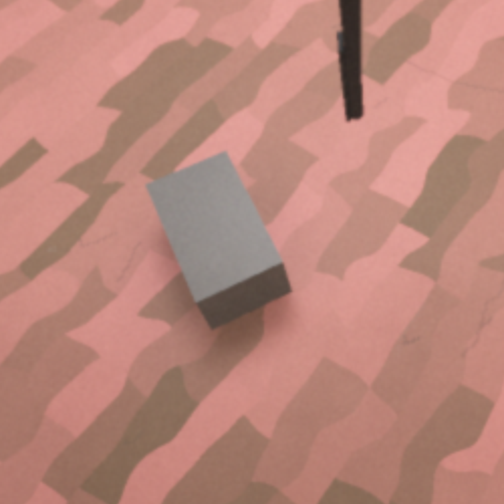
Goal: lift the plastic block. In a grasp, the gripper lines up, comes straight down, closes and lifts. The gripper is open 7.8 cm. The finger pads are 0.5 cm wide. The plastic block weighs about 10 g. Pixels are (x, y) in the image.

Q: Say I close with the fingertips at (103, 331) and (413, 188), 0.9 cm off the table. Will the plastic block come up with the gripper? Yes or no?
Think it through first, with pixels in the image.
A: Way in: clear.
The fingers overlap it by 0.7 cm from their tips.
Width at the pads: 2.0 cm
Once gripped, the pads press on it about 5° from head-on.
Weight: about 10 g
Center of mass: (219, 238), 1.0 cm horizontally from the middle of where it's gripped
The pads can hold that.
Answer: Yes
